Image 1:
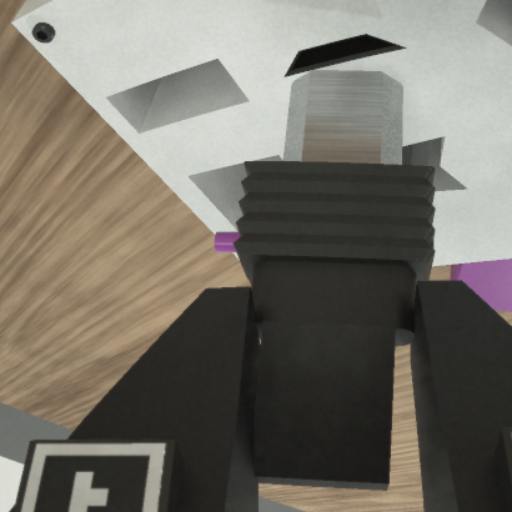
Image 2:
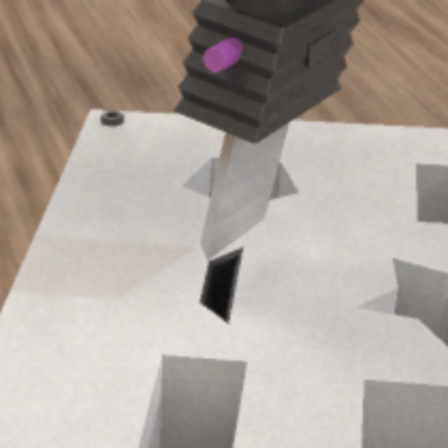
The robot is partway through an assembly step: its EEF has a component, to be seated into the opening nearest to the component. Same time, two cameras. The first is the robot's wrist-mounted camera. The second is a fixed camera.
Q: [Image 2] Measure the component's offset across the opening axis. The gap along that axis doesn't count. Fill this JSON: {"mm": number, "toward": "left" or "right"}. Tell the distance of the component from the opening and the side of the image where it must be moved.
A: {"mm": 1, "toward": "left"}

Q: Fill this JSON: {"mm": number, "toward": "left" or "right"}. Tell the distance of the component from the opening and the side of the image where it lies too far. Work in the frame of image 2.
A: {"mm": 1, "toward": "right"}

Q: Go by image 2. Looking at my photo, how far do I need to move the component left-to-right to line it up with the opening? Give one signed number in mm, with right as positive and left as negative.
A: -1 mm

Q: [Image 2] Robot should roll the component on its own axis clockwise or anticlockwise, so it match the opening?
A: anticlockwise

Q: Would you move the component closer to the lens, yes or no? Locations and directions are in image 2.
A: Yes

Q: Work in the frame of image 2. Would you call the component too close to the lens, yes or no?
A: No

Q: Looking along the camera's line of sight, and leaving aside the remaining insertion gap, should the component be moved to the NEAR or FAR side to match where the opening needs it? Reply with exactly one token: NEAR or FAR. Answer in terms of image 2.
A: NEAR

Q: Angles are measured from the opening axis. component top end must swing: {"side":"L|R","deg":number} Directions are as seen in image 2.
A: {"side":"L","deg":9}

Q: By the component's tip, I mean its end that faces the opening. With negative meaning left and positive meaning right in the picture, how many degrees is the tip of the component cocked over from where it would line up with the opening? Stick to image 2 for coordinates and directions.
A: -9°
